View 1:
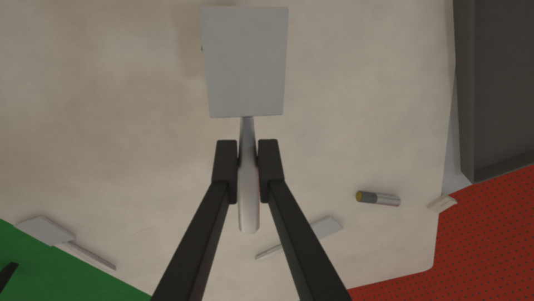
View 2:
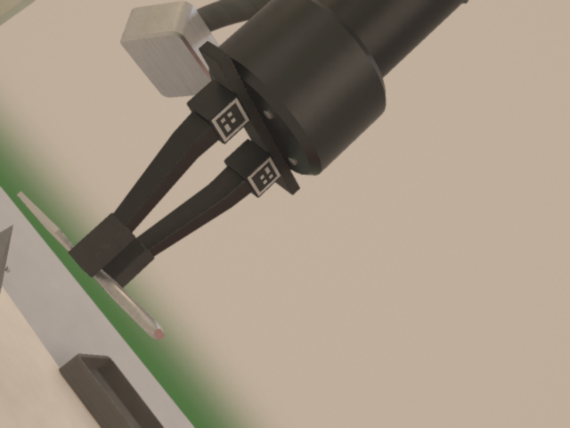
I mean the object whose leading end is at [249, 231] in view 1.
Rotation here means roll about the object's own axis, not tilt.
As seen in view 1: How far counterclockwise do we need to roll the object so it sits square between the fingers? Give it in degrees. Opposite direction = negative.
-4.8
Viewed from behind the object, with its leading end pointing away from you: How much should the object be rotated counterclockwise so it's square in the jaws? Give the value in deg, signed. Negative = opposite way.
-4.8
